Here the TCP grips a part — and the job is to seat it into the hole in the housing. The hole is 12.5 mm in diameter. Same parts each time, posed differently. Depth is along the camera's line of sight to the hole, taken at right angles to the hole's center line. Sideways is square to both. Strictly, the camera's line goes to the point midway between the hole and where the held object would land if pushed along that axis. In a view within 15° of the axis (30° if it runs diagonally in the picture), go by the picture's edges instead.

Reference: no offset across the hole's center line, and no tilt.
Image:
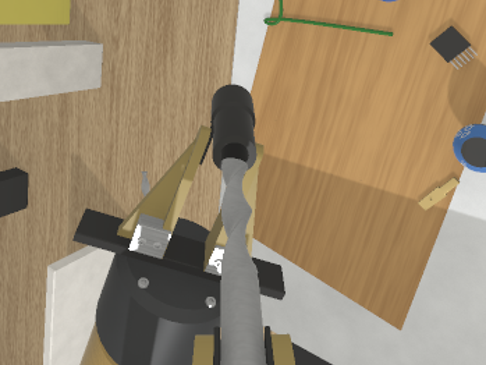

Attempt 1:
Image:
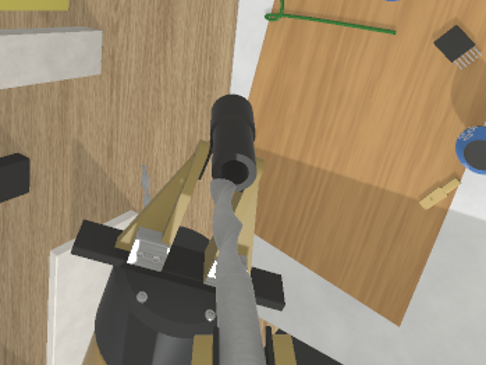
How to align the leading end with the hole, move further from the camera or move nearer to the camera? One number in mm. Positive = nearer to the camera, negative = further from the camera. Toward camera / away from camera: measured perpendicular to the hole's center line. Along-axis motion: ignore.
5
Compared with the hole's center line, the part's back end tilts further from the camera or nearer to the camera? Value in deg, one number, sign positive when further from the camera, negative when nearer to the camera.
-9
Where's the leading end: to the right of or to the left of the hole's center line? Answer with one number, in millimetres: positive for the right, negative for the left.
-5
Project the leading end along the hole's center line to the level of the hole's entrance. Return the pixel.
(222,182)

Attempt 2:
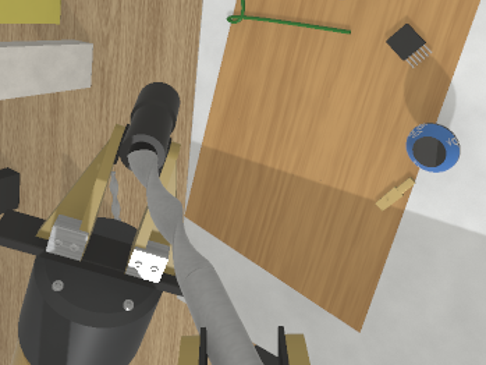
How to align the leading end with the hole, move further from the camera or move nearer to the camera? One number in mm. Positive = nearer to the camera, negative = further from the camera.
-6
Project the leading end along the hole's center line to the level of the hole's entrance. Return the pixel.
(144,142)

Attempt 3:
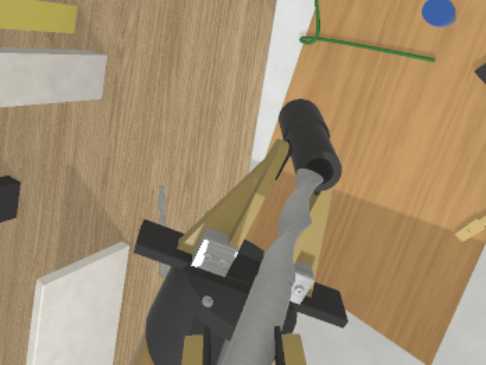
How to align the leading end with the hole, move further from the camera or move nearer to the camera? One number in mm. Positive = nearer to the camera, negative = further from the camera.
-2
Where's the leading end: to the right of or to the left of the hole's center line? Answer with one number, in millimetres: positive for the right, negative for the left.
-4
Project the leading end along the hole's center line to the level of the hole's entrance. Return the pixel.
(308,170)

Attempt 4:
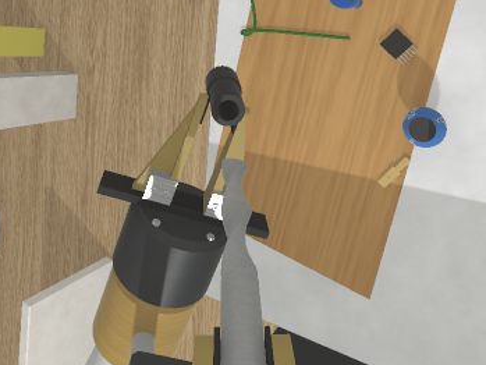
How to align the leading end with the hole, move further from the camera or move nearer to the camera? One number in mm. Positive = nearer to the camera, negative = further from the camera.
-4
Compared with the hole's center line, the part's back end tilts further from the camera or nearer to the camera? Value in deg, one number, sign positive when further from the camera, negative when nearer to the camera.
4
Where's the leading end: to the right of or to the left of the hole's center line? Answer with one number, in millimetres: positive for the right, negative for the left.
-2
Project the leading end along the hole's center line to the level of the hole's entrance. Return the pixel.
(223,105)

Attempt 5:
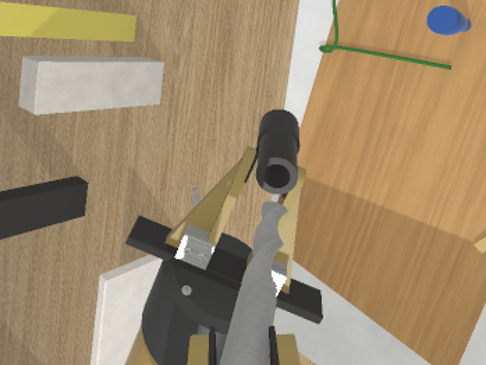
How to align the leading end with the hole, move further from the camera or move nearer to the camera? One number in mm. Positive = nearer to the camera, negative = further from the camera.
4
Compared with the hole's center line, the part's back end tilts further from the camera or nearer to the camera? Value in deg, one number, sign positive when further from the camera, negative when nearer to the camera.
-11
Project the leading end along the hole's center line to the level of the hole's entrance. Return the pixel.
(276,184)

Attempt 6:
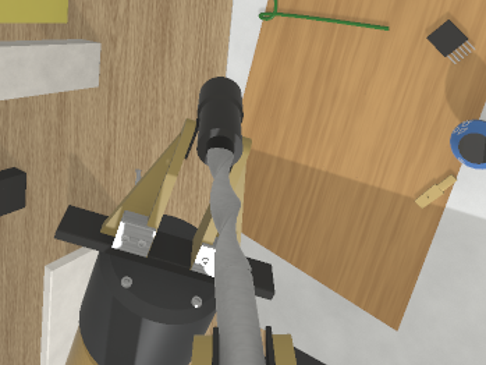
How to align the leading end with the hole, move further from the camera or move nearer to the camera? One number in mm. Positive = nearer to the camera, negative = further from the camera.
2
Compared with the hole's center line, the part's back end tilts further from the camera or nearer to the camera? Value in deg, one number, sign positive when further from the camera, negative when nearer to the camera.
4
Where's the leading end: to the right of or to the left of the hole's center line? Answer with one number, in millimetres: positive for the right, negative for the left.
0
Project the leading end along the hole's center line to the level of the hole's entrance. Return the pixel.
(220,152)

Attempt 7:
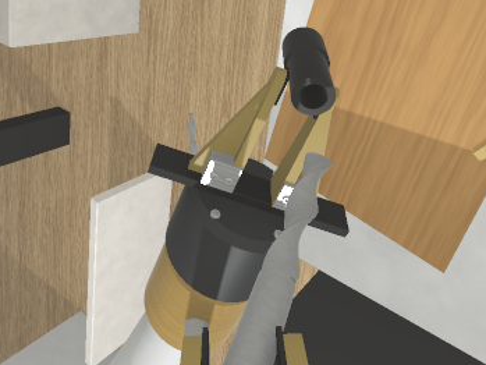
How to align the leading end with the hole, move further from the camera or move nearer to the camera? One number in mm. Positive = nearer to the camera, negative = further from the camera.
15
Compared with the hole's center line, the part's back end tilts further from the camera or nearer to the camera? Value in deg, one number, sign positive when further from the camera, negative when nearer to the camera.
-6
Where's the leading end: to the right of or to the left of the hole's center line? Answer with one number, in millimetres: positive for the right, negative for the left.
-2
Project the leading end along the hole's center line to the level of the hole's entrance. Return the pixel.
(313,125)
